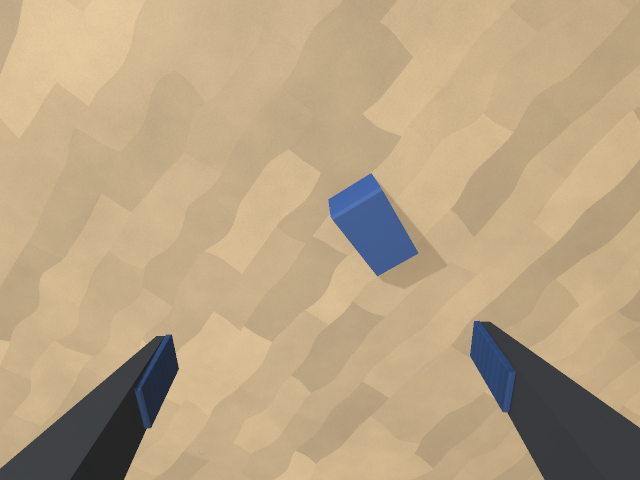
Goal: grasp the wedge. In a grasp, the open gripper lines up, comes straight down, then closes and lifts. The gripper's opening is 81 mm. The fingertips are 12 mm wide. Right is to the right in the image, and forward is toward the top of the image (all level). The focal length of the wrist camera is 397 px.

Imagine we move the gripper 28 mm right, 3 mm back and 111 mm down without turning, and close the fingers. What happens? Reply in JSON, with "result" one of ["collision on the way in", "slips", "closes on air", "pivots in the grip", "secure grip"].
{"result": "secure grip"}

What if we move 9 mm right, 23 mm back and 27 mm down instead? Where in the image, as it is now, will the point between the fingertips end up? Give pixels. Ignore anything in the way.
[346, 352]

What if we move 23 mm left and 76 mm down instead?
[269, 242]

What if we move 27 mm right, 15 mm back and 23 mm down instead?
[399, 339]

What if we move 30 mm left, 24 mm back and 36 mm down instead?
[242, 339]

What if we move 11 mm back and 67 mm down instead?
[319, 272]

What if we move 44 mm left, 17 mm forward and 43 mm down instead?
[197, 232]

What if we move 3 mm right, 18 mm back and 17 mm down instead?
[331, 359]

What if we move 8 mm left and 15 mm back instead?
[295, 387]
